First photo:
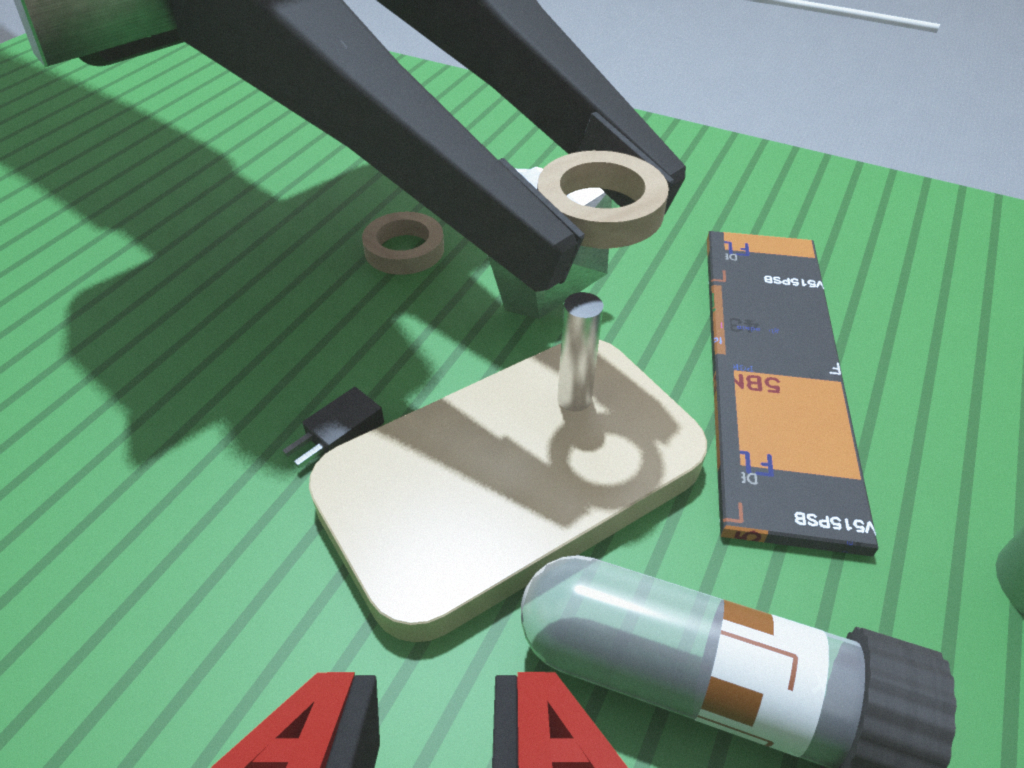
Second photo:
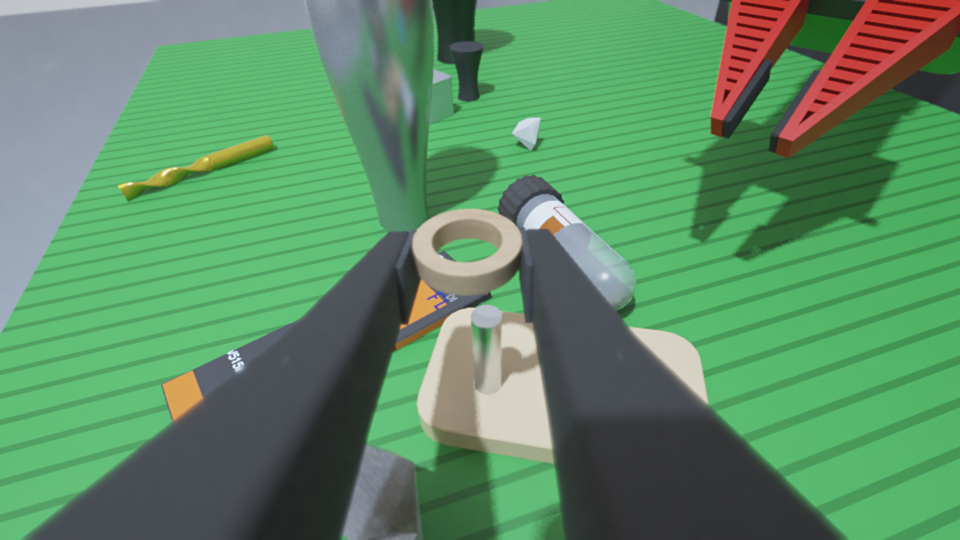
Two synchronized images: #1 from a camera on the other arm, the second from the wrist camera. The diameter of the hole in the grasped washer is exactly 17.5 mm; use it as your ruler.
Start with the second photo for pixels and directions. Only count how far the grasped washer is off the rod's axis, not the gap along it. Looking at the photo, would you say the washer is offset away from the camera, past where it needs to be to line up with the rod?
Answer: No
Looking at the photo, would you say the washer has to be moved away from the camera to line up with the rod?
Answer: Yes
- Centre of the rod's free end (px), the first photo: (583, 304)
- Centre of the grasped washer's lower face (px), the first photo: (599, 211)
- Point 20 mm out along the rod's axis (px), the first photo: (590, 231)
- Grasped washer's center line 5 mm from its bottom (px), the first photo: (601, 190)
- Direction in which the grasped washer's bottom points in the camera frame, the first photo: [-0.01, 0.68, 0.73]
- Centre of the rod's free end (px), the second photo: (486, 316)
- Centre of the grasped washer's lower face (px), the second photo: (468, 259)
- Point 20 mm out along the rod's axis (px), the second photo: (484, 262)
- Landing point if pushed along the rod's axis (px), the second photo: (471, 320)
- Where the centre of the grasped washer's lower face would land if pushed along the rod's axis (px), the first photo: (590, 293)
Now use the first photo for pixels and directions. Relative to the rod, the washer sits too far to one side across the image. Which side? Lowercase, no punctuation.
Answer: right
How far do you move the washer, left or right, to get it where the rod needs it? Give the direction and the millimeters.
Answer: 1.4 mm left
